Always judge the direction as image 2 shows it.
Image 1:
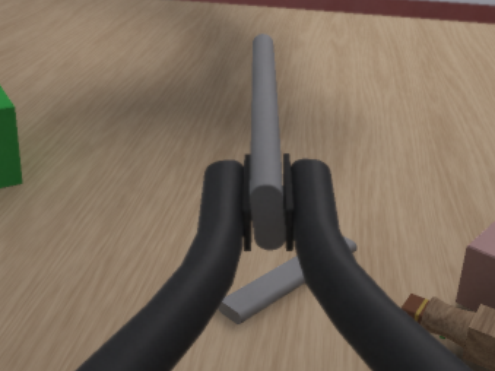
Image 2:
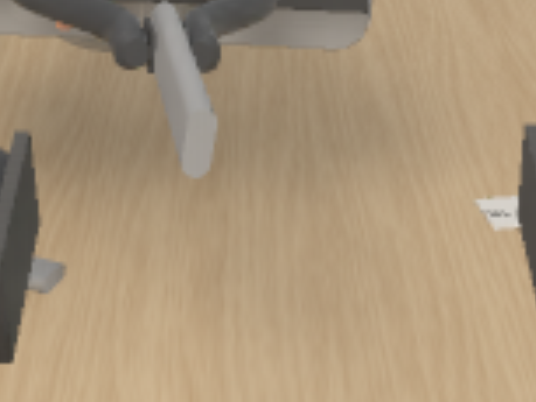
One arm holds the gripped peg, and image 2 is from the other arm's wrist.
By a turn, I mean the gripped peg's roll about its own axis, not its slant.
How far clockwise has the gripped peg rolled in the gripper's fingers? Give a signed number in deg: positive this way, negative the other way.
4

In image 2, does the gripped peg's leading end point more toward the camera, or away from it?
Toward

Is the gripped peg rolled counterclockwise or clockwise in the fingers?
Clockwise

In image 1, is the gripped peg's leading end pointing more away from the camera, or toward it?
Away
